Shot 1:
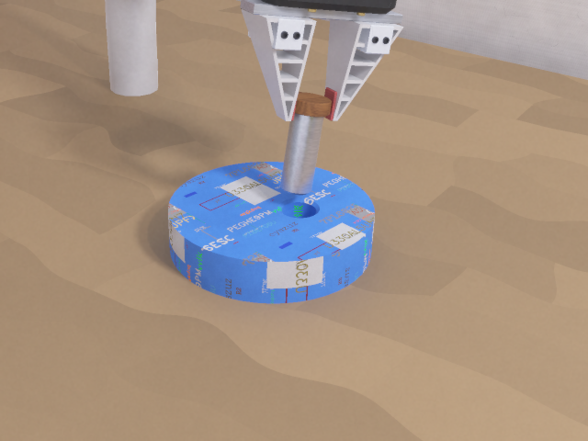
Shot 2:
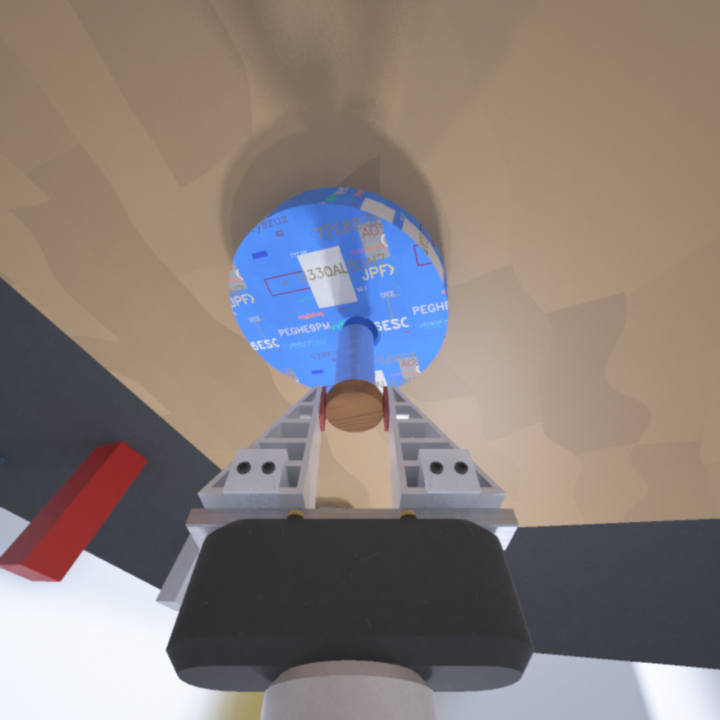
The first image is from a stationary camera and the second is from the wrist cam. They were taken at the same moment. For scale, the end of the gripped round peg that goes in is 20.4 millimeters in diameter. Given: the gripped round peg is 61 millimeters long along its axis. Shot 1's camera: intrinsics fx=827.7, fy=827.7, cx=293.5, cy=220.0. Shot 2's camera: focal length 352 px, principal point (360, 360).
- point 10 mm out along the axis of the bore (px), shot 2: (356, 343)
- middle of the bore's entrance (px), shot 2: (359, 333)
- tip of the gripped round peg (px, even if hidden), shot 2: (355, 337)
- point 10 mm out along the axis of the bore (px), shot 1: (299, 194)
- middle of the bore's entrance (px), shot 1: (299, 207)
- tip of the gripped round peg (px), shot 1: (295, 190)
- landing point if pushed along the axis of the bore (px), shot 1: (294, 204)
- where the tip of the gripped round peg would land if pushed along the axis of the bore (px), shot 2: (358, 327)
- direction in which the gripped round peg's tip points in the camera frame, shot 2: [0.00, -0.60, 0.80]
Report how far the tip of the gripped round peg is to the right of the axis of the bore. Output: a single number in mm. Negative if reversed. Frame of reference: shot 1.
-3
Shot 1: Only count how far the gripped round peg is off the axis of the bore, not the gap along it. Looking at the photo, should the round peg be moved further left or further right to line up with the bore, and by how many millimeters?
Further right, 3 mm
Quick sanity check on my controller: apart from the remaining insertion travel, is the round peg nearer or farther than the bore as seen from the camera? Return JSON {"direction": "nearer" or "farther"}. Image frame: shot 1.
{"direction": "farther"}
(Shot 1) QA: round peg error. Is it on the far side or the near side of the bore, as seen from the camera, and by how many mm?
Far side, 4 mm
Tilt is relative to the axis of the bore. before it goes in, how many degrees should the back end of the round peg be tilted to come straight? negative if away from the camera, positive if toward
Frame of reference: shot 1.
+8.0°
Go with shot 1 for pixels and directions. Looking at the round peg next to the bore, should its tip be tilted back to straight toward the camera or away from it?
Its tip should be tilted back away from the camera.
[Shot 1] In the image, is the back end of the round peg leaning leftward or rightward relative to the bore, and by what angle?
Rightward, 6.5°
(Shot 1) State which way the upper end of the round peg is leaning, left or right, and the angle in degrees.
Right, 6.5 degrees
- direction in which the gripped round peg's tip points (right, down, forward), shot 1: [-0.15, 0.92, 0.37]
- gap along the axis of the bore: 11 mm
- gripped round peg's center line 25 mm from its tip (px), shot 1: (301, 153)
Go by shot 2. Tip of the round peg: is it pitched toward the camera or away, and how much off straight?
Away, 5.7°
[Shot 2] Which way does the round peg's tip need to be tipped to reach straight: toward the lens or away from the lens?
Toward the lens, by 5.7°.
